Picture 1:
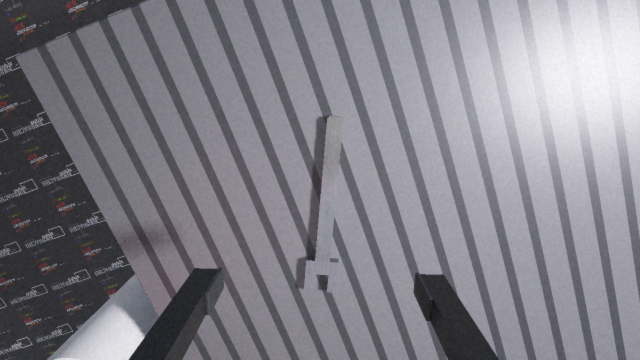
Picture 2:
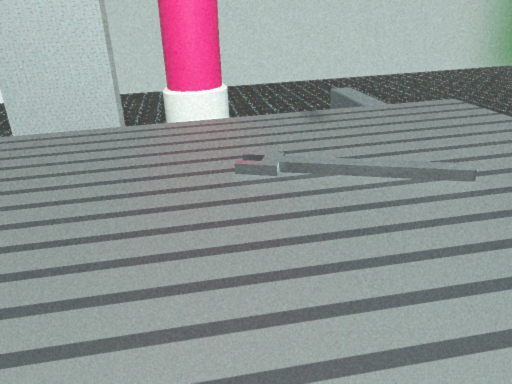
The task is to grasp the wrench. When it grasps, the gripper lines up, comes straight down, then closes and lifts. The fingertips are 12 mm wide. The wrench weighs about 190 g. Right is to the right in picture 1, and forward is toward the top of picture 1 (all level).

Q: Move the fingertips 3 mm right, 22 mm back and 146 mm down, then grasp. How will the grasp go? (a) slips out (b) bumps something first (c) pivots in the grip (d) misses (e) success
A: d
